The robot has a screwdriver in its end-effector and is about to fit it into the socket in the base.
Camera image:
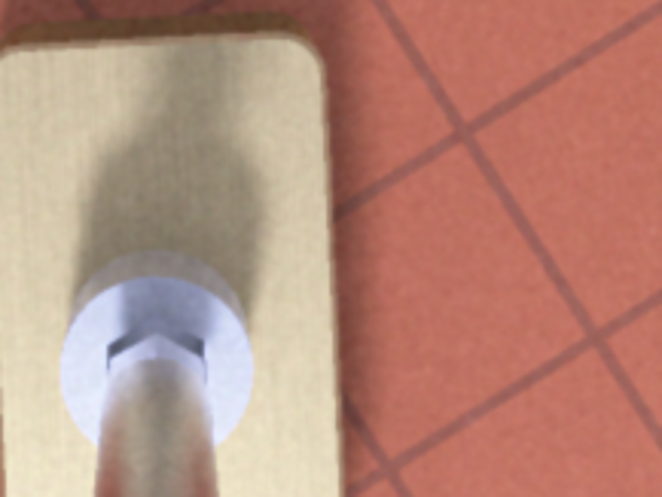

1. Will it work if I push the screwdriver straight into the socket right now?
Not yet. Turn the screwdriver 2.8 degrees counterclockwise, as seen from its rear end. Then slide it straight in.
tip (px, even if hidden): [156, 383]
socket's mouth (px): [156, 371]
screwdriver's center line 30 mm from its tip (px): [156, 478]
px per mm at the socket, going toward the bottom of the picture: 10.4
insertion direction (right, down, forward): [0.00, -0.08, 1.00]
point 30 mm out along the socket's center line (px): [156, 461]

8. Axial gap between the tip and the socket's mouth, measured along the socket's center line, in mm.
Can't tell exactly from nearly end-on: probably 1 to 25 mm. A look from the side would help.
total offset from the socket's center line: 0 mm
